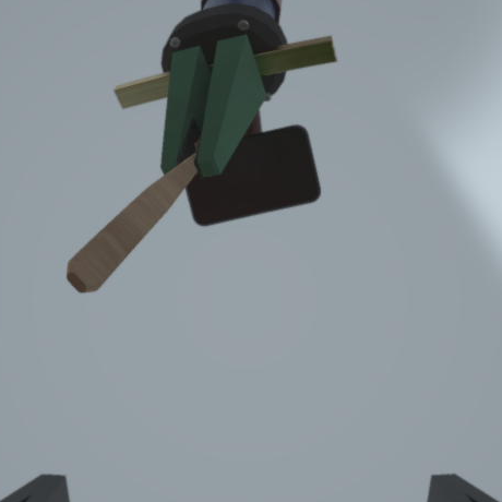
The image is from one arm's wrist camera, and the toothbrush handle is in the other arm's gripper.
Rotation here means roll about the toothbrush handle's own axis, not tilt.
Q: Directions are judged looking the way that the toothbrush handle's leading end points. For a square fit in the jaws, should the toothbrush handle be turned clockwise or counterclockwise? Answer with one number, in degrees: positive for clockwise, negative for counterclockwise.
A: -27

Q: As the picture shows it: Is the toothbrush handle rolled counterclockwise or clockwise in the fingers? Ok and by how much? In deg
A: 27° counterclockwise

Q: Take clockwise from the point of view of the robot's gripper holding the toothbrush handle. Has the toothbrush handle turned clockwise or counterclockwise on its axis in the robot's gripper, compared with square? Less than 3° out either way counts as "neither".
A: clockwise
